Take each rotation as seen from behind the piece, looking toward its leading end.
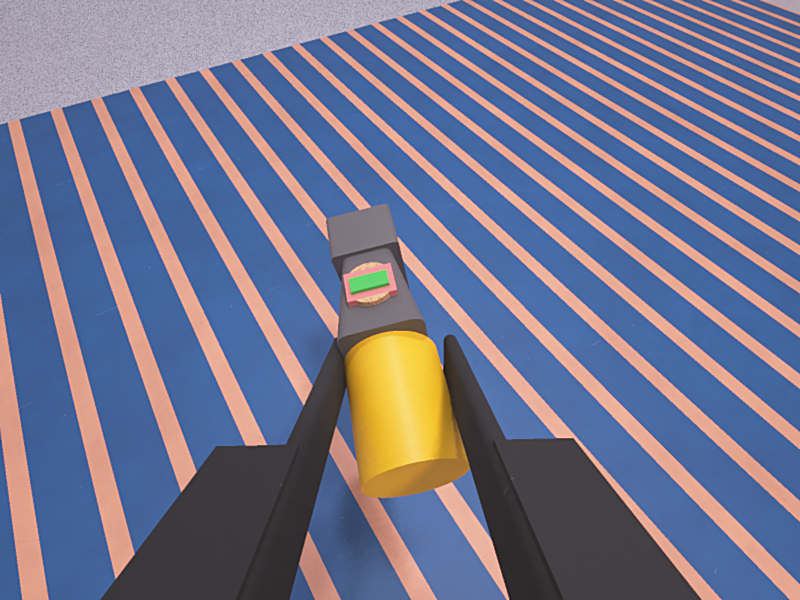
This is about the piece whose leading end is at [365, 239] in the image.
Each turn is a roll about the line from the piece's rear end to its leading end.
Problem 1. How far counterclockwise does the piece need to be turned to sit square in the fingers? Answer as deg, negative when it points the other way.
-8.9
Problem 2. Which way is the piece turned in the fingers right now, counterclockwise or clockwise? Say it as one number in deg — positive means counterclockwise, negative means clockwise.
8.9
